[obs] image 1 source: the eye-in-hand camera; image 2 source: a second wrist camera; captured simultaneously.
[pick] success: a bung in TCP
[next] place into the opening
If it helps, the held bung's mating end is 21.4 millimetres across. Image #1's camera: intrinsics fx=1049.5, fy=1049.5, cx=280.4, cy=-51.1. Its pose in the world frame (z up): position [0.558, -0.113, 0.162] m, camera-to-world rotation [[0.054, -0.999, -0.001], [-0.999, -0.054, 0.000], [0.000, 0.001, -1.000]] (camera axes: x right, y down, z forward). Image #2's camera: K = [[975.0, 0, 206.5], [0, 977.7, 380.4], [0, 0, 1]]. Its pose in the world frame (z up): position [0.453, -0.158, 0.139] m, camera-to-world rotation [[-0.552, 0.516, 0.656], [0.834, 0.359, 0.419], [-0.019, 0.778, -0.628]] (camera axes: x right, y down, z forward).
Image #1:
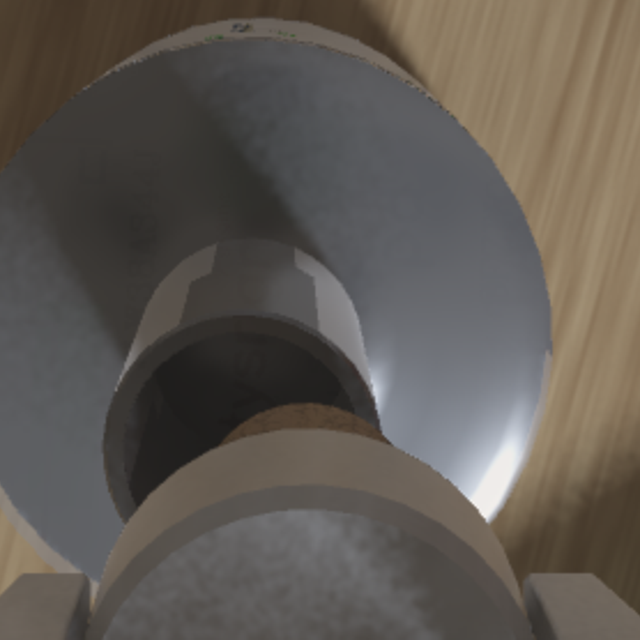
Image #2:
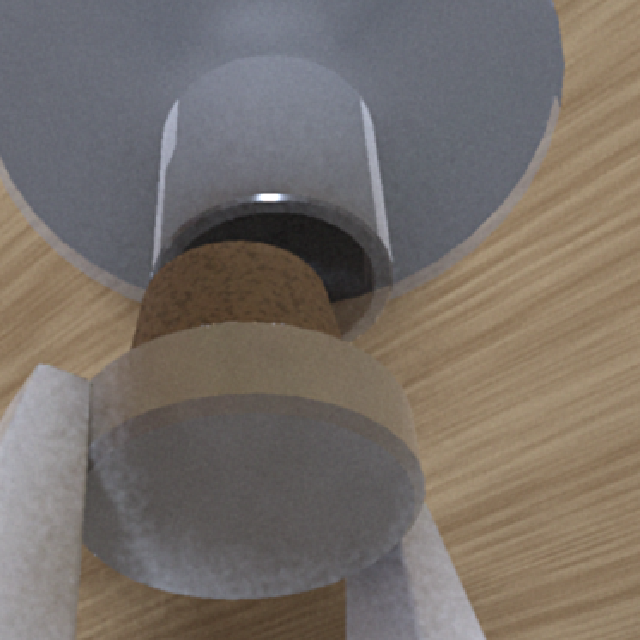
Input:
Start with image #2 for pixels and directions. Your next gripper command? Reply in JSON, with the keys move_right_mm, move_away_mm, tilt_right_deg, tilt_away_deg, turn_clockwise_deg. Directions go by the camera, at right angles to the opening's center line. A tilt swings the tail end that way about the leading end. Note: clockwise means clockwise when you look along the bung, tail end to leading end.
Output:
{"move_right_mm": 3.9, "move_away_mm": 4.4, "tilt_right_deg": -2, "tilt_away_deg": 1, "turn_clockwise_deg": 0}
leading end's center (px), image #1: (306, 509)
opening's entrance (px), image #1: (242, 451)
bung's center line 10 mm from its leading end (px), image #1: (307, 586)
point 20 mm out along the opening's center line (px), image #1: (232, 585)
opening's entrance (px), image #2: (272, 290)
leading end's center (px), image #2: (234, 311)
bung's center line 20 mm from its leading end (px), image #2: (242, 480)
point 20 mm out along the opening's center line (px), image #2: (276, 444)
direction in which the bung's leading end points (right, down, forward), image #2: [-0.01, -0.76, 0.65]
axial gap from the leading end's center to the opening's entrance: 7.0 mm
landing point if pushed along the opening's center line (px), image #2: (234, 261)
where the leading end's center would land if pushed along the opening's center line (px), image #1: (304, 468)

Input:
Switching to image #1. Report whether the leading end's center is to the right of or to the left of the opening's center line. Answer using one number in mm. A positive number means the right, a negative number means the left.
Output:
5.6

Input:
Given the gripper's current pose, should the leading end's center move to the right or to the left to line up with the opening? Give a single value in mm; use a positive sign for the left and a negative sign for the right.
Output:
5.6

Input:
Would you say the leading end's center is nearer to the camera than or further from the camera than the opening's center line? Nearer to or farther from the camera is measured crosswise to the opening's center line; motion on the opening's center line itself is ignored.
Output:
further

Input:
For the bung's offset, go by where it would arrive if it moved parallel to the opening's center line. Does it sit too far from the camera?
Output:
Yes.
